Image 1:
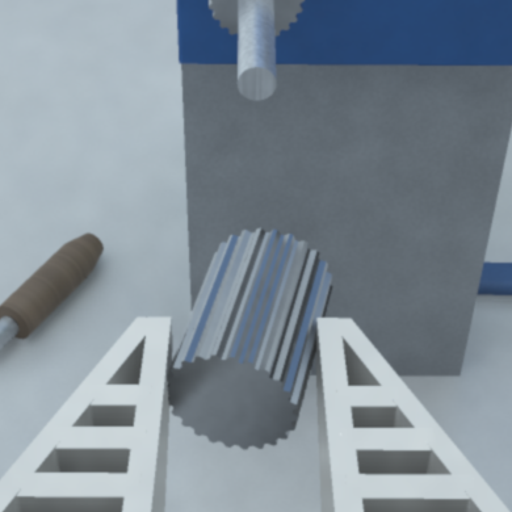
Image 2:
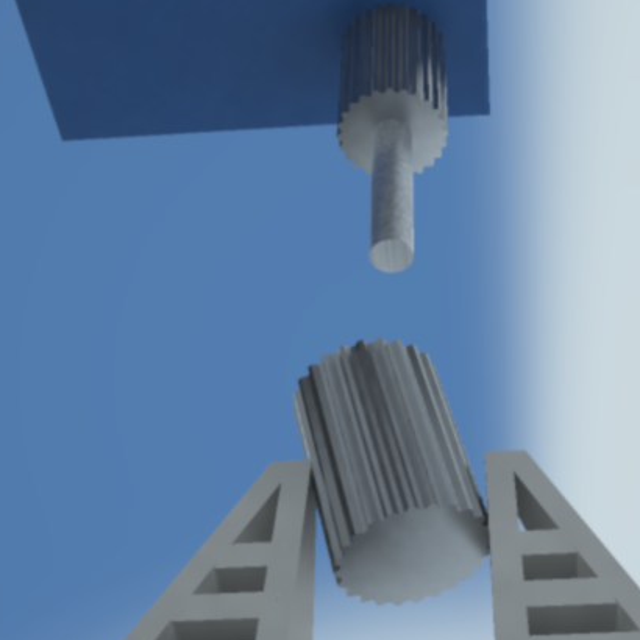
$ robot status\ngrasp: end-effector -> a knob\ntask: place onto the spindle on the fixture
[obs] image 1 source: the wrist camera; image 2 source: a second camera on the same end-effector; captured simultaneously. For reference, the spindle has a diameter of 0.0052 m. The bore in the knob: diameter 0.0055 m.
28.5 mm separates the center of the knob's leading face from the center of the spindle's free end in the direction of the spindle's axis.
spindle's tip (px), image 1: (256, 84)
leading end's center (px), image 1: (272, 275)
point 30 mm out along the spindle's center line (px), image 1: (258, 231)
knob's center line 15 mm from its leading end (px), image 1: (241, 368)
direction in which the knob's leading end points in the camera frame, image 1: [0.23, -0.64, 0.73]
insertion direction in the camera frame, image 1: [0.00, -0.67, 0.75]
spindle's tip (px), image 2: (391, 256)
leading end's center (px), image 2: (365, 391)
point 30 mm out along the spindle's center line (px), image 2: (390, 455)
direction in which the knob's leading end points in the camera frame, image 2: [-0.23, -0.71, 0.67]
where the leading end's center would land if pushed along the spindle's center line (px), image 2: (370, 203)
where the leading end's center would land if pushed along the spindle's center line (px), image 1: (268, 134)
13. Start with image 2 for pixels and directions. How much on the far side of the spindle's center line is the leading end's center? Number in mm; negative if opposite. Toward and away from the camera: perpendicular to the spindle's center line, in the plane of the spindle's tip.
-7.9
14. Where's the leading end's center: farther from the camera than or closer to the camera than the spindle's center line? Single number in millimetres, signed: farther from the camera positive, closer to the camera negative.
-7.9
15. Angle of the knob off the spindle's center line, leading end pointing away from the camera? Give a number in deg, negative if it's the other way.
1
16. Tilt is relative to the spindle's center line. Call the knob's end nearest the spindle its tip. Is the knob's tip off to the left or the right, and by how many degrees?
The left, 13°
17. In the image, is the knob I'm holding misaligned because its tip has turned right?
No
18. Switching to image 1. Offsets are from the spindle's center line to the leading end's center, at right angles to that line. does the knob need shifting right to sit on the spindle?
no
